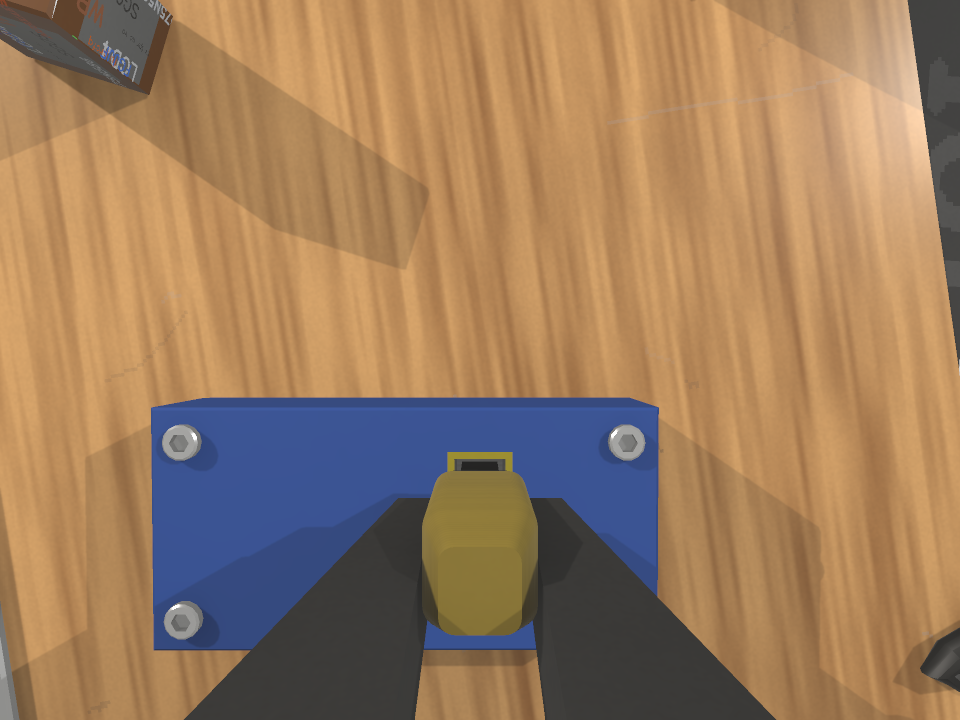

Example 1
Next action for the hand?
It's lined up and straight, so guide it straight in.
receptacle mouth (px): (479, 482)
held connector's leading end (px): (479, 494)
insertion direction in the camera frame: [0.00, -0.02, 1.00]
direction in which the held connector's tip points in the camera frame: [0.00, -0.03, 1.00]
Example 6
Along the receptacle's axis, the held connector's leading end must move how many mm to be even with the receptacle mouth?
Can't tell exactly when looking along the axis: about 6 to 17 mm. A look from the side would help.
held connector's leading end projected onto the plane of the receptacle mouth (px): (479, 482)
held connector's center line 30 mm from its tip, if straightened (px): (480, 567)
